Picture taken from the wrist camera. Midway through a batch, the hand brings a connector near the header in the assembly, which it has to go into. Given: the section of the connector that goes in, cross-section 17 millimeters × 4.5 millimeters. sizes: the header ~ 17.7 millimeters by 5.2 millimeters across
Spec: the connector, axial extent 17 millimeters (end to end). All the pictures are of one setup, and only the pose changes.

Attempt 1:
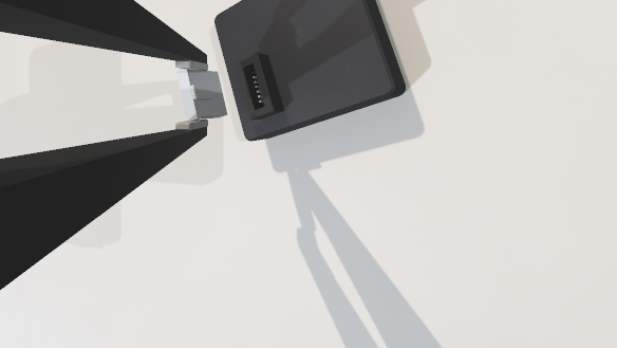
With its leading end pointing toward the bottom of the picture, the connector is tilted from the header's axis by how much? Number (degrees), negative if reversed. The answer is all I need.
0

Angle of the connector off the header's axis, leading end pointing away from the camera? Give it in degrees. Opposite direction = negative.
0

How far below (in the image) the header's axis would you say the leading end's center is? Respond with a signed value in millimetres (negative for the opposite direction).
3.2
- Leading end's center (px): (218, 94)
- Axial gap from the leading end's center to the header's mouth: 11.5 mm

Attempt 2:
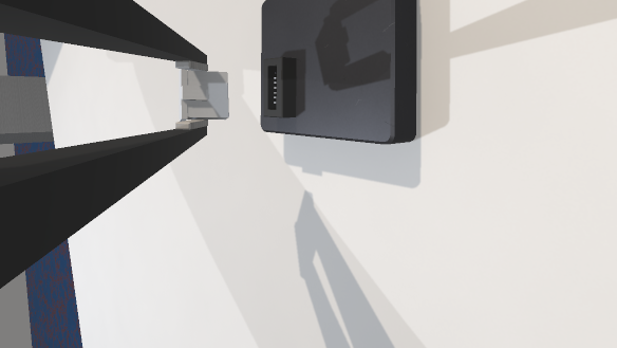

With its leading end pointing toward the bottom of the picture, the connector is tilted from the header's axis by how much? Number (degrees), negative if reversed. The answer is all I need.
0

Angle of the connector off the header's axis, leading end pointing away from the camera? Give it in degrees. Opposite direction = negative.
-21

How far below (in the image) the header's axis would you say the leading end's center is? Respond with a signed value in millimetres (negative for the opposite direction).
3.6
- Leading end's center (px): (226, 95)
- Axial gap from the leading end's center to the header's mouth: 22.0 mm

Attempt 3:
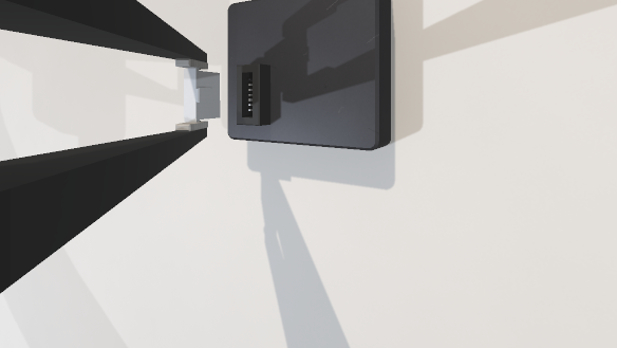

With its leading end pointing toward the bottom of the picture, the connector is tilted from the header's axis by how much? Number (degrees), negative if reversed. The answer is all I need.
0

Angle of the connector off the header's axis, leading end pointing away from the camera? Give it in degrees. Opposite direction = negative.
10

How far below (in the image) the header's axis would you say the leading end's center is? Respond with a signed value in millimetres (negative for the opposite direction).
0.2
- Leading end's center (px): (215, 95)
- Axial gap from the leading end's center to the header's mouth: 10.3 mm
